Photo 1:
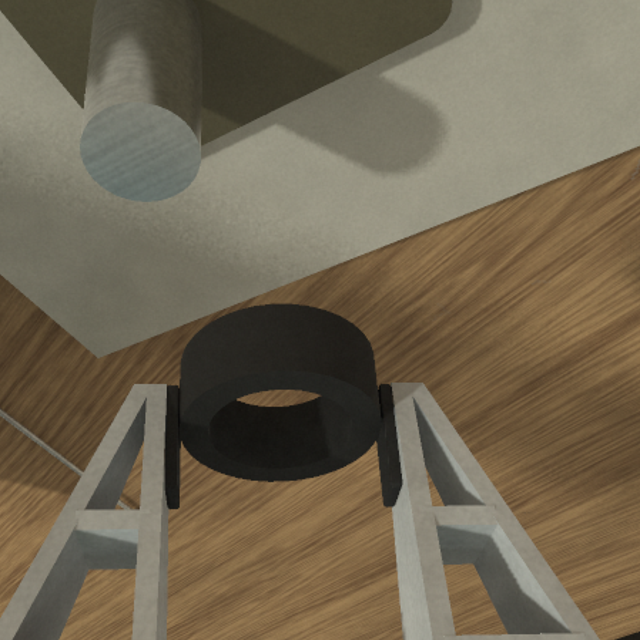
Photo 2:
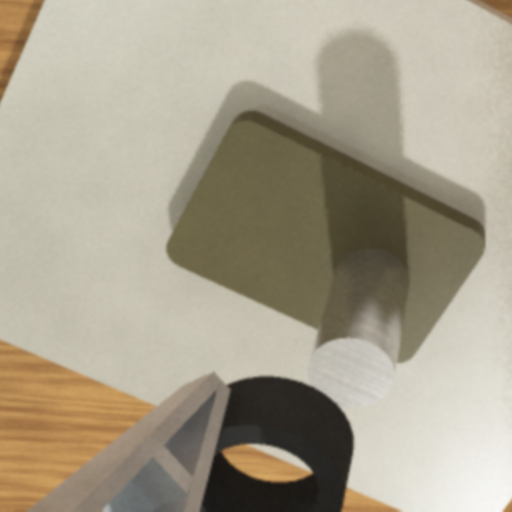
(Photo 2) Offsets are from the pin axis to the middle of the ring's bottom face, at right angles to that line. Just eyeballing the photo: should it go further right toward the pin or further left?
It should go further right.
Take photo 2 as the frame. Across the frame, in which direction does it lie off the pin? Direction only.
left
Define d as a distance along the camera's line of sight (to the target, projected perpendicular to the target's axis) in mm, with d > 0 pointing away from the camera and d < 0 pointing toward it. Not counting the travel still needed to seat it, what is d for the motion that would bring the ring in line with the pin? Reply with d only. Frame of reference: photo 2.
16.3
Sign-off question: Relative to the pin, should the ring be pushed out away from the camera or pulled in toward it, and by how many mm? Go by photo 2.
Out away from the camera, 16.3 mm
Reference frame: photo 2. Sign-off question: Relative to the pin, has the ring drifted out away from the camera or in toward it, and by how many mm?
In toward the camera, 16.3 mm
